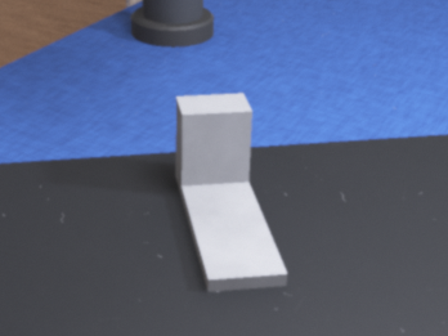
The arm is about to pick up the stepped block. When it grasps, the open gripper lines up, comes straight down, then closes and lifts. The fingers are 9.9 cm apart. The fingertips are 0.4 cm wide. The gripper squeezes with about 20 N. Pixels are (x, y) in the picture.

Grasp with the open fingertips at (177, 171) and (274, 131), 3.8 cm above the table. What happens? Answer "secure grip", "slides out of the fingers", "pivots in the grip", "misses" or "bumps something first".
slides out of the fingers
